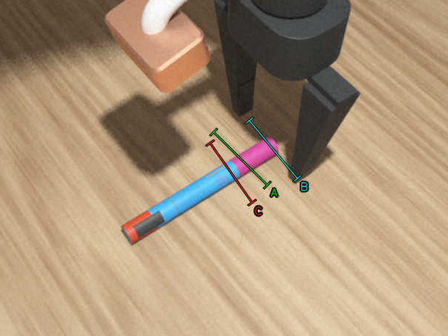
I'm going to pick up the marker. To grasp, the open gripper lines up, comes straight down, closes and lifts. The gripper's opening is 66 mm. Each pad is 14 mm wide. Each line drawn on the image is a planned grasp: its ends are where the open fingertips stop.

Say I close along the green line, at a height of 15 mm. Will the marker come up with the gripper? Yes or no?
No
